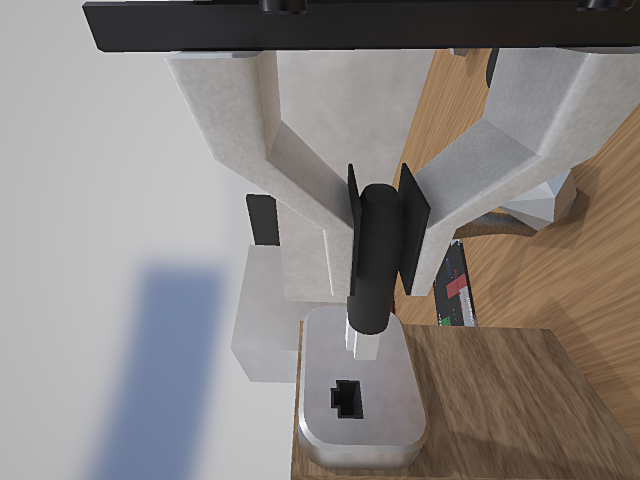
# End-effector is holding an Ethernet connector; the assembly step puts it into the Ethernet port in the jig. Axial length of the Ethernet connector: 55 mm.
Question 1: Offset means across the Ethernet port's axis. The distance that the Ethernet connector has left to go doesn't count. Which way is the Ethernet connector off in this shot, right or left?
It's off to the right.

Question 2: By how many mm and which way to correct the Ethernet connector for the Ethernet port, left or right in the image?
1 mm left

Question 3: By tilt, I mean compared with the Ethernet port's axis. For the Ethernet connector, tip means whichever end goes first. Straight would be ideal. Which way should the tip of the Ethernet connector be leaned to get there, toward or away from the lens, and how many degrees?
Toward the lens, 1.6°

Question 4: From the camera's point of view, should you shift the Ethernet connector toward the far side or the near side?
The near side

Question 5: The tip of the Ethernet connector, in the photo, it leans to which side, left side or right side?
right
